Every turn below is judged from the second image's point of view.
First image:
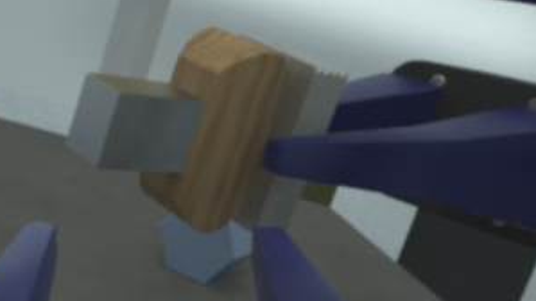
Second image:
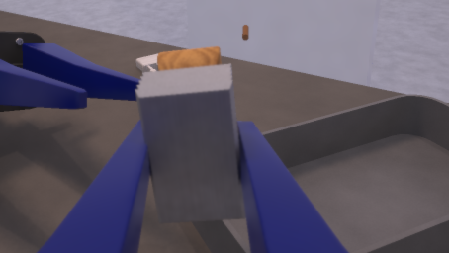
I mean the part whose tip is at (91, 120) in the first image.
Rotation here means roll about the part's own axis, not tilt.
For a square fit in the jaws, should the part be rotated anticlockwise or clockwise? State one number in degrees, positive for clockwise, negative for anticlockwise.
+7
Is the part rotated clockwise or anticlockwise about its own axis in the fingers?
Anticlockwise
